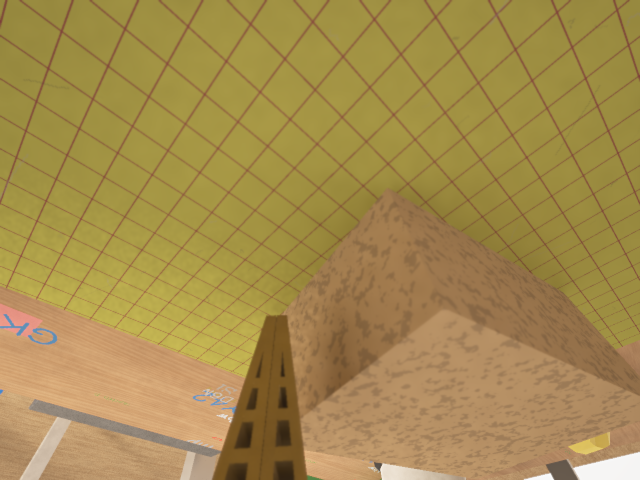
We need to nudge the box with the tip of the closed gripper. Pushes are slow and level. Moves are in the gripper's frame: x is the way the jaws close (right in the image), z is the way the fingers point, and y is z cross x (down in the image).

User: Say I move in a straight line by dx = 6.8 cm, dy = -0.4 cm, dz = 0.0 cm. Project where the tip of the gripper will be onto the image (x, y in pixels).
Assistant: (448, 314)

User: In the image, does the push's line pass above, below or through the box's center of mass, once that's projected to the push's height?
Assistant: Above it

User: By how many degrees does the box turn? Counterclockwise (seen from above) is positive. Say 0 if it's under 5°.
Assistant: -24

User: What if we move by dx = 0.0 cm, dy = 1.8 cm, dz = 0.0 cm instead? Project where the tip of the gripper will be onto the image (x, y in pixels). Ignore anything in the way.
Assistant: (281, 352)

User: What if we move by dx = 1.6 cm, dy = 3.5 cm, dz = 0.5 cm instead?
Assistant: (318, 361)

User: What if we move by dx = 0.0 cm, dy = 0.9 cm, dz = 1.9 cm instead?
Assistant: (282, 305)

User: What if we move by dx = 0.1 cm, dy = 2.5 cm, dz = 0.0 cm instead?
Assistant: (285, 360)

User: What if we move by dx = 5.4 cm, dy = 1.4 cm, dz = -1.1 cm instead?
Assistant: (412, 365)

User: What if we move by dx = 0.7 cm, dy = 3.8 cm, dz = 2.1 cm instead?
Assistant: (299, 336)
